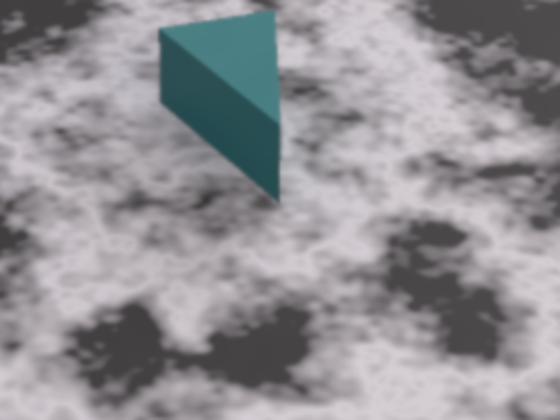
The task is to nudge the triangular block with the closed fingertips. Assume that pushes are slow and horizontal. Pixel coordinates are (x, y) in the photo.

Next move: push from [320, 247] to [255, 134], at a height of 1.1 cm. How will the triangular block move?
It slides along with almost no turn.
